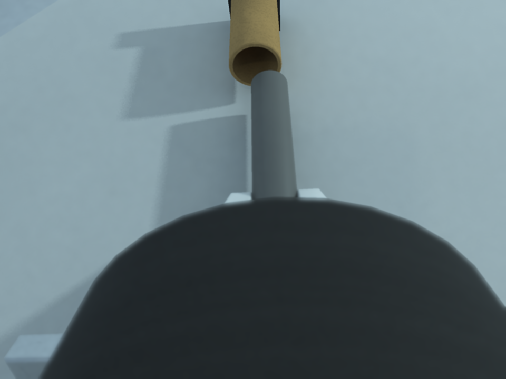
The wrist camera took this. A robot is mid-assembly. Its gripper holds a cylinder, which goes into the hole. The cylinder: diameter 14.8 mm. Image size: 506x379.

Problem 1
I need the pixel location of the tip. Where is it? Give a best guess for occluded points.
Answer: [269, 85]
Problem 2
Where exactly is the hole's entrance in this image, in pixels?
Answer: [255, 66]
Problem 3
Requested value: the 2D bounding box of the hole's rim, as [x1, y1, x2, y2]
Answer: [232, 46, 277, 84]
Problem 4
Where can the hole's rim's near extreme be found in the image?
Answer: [254, 46]
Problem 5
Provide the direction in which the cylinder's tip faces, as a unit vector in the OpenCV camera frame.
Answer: [-0.01, -0.84, 0.55]
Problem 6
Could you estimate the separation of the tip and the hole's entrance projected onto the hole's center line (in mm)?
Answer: 7.7 mm
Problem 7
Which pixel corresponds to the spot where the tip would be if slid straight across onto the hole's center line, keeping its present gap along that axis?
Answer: [255, 78]
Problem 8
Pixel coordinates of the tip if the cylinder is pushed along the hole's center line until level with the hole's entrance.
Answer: [268, 72]
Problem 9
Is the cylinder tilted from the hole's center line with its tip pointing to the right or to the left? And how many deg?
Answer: 0 deg
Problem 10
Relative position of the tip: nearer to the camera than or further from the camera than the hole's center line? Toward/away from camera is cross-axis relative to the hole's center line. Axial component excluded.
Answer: Further
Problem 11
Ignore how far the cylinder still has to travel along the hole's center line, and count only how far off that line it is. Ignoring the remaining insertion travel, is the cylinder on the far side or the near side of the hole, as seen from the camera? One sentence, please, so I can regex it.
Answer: It is on the far side.
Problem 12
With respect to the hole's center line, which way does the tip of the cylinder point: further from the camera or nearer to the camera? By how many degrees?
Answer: 0 deg
